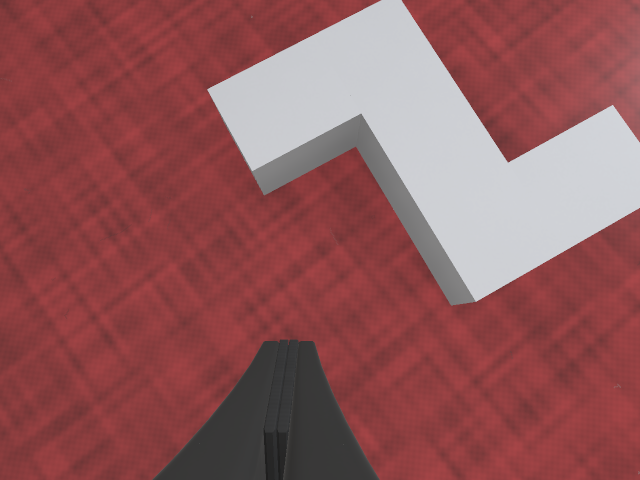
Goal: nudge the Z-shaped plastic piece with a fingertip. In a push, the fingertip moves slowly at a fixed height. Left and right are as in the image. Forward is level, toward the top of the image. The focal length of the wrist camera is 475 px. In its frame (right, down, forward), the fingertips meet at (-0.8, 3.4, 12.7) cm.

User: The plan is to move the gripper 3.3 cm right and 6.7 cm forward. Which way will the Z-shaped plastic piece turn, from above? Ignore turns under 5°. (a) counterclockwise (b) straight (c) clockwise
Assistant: c
